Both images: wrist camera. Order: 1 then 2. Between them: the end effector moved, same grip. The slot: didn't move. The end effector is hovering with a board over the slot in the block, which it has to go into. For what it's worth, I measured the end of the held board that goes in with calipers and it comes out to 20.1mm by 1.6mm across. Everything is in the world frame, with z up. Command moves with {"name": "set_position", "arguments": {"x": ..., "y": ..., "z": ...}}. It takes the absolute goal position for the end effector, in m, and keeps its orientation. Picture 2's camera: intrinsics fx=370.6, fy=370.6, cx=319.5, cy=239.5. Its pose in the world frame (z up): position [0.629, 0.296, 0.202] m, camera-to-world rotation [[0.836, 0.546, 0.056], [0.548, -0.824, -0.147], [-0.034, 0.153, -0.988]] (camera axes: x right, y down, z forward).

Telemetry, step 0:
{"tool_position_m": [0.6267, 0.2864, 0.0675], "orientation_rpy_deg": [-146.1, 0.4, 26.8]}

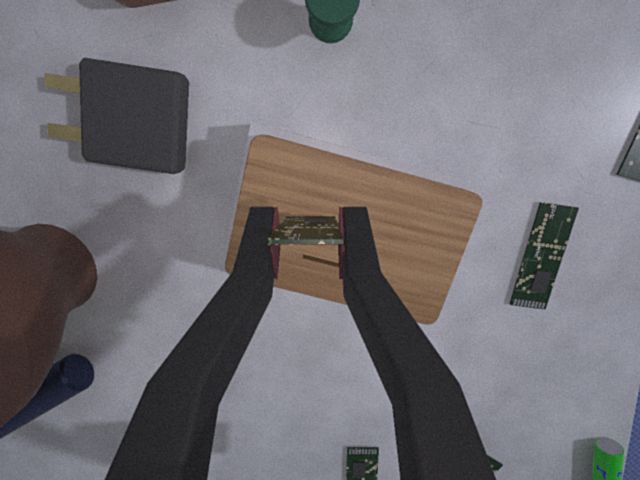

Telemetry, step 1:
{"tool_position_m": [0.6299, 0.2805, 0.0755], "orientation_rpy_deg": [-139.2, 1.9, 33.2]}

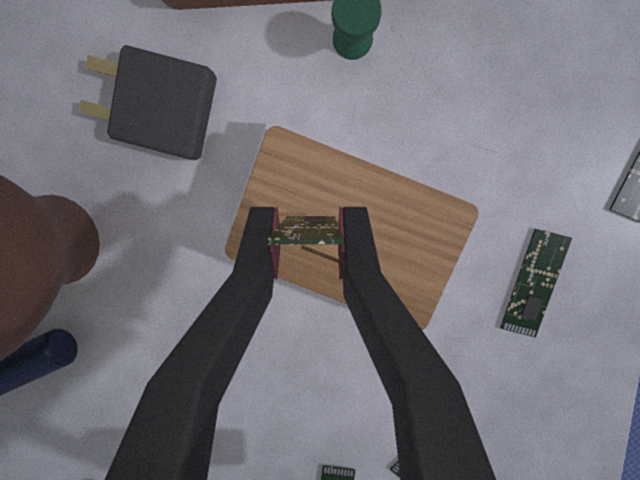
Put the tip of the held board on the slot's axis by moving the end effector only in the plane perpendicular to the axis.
{"name": "set_position", "arguments": {"x": 0.6435, "y": 0.2677, "z": 0.0755}}

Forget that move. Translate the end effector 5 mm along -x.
{"name": "set_position", "arguments": {"x": 0.6249, "y": 0.2805, "z": 0.0755}}
